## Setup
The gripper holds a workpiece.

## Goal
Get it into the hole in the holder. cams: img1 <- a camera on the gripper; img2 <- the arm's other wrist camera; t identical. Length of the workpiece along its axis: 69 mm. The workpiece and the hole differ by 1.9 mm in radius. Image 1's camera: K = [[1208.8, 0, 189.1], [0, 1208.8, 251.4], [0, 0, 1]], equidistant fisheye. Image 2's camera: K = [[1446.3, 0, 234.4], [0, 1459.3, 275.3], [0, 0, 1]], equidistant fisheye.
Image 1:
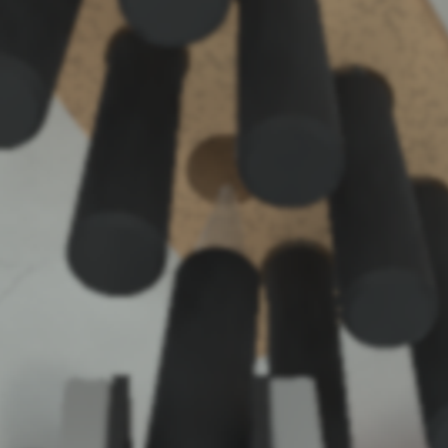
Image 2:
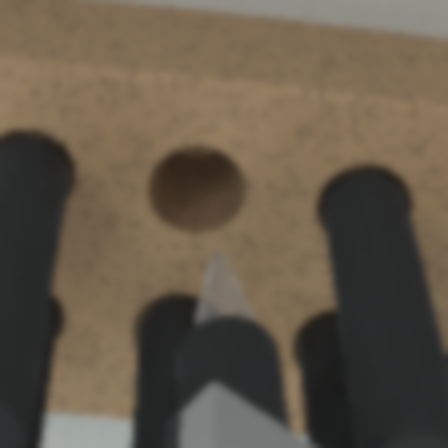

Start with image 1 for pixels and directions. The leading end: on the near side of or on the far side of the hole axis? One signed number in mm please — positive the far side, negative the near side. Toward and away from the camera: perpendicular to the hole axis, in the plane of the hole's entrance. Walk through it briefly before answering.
Image 1: leading end at (228, 189), hole at (227, 170)
Image 2: leading end at (218, 255), hole at (197, 190)
Let g be the gap along the axis, d the offset away from image 1's camera, and s the offset to the right in image 1
s ≈ 0.2 mm
In image 1 it looks 2.5 mm out along the axis: 0.49 g + 0.87 d = 2.5
In image 2 it looks 7.2 mm out along the axis: 0.47 g - 0.56 d + 0.68 s = 7.2
Solving: g = 11.0 mm, d = -3.3 mm
=> -3.3
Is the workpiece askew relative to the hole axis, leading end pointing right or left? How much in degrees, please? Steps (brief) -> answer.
Leading end at (228, 189)
30 mm back along its center line: (212, 327)
If it were straight, that would be at (226, 327)
The difference has a component of 14.2 px left
At about 9.09 px/mm, that's 14.2 / 9.09 = 1.6 mm
Its rear end leans asin(1.6 / 30) = 3° that way, so its leading end points right
=> Right, 3 degrees
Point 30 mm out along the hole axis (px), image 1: (224, 294)
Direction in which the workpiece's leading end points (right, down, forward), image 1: [0.09, -0.55, 0.83]
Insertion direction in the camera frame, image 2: [-0.02, -0.52, 0.85]
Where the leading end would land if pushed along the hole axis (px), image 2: (217, 207)
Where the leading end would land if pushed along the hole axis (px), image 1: (229, 149)
